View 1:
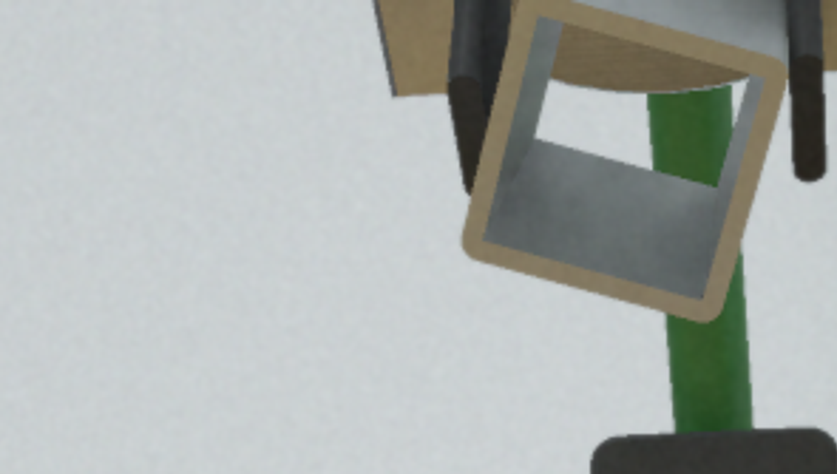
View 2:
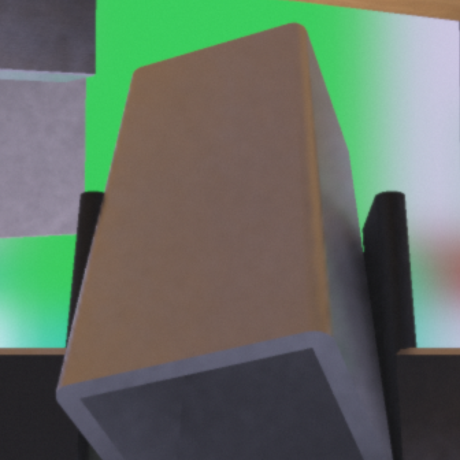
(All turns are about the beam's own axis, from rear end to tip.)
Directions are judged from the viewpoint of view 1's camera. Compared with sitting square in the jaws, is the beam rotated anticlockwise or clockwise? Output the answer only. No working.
Clockwise
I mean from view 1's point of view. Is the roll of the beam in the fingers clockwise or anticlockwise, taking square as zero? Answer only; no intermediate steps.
Clockwise
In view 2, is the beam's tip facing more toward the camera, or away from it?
Away
